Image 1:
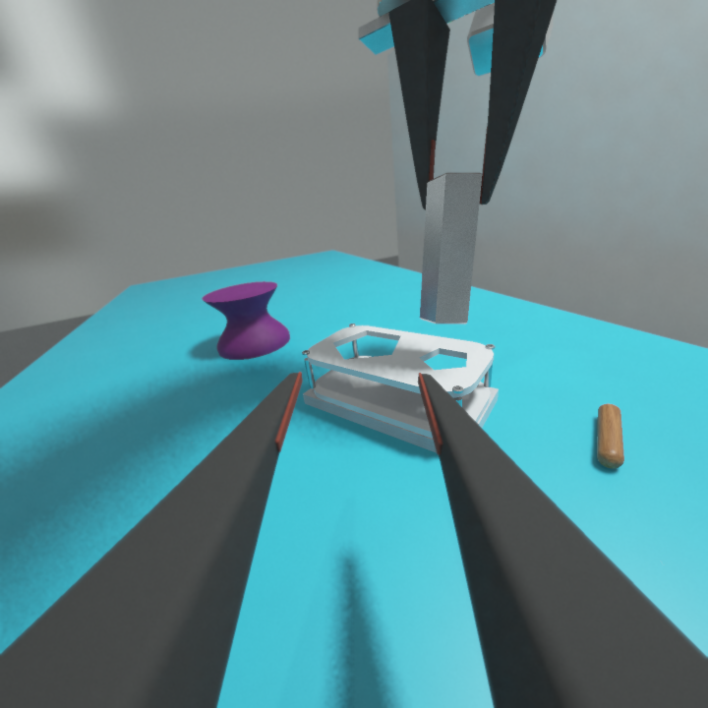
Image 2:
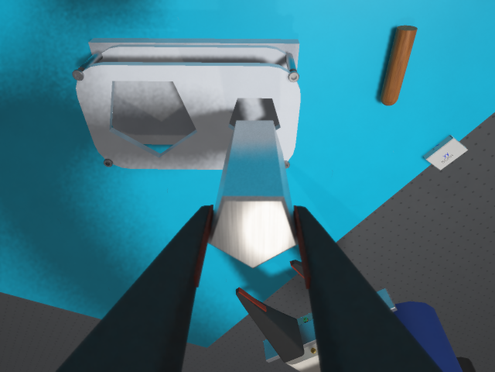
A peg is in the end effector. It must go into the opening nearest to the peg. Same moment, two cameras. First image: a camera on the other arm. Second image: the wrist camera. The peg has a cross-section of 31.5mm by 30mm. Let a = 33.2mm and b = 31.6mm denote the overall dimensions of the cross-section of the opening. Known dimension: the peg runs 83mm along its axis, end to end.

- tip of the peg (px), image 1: x=445, y=320
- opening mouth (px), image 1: x=444, y=358
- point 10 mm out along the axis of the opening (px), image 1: x=444, y=345
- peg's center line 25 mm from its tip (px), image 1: x=448, y=280
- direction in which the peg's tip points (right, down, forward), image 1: [0.00, 0.96, 0.27]
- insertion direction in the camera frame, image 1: [0.12, 0.90, 0.43]
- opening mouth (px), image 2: x=254, y=119
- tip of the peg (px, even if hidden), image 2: x=254, y=143
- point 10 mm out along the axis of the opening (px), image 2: x=254, y=127
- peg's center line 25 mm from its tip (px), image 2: x=254, y=161
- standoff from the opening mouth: 27.4 mm
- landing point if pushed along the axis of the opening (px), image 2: x=254, y=119
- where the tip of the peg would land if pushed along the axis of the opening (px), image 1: x=445, y=358

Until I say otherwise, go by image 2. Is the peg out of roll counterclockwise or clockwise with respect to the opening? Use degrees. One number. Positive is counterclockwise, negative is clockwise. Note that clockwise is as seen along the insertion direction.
0.7

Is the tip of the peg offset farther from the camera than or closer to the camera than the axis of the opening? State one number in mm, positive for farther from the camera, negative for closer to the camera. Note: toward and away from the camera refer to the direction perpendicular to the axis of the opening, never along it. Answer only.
-0.4

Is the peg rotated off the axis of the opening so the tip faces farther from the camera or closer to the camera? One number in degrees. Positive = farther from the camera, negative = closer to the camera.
12.2
